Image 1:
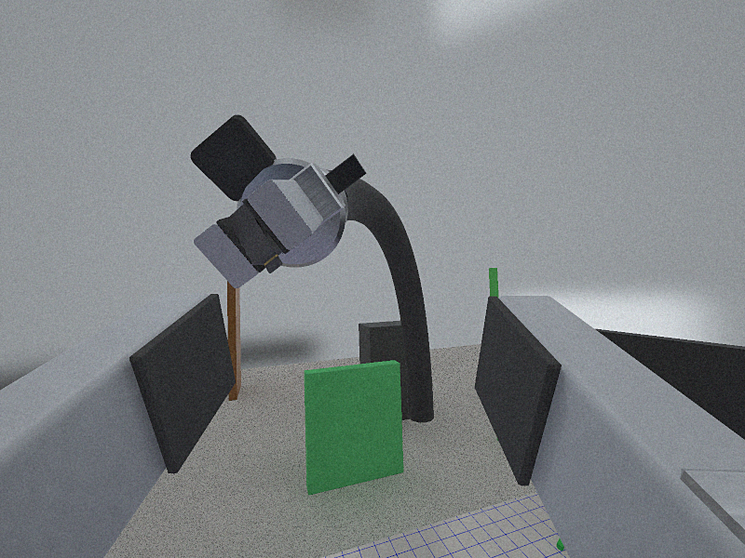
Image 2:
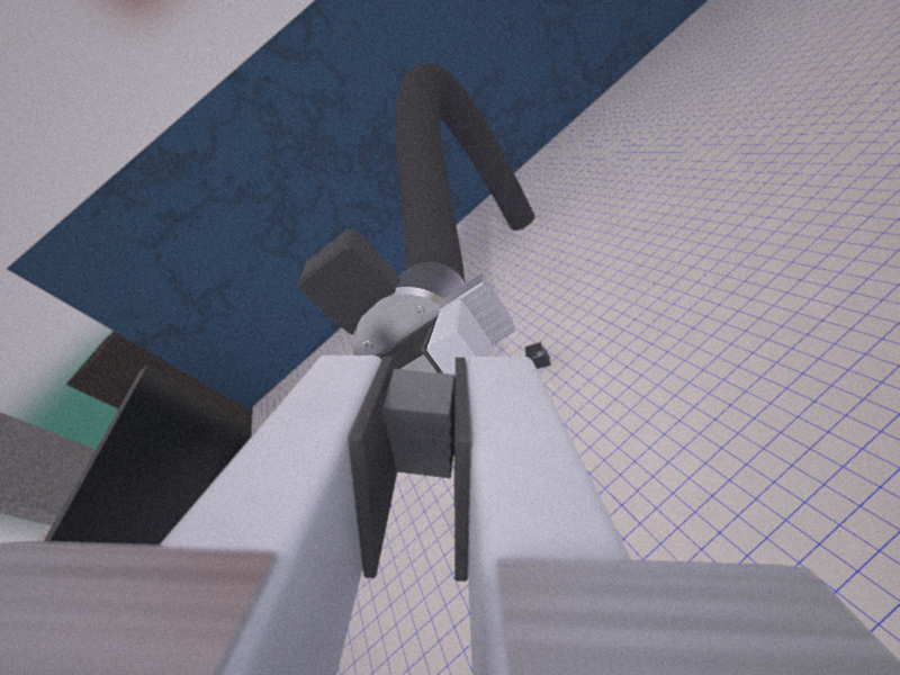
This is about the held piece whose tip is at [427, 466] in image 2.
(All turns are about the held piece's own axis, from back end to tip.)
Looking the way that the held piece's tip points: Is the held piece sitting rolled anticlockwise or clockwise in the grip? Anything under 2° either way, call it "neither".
clockwise
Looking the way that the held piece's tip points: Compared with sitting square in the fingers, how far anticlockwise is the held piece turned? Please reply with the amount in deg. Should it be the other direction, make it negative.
-6
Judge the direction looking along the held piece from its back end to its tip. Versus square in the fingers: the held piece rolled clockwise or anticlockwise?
clockwise
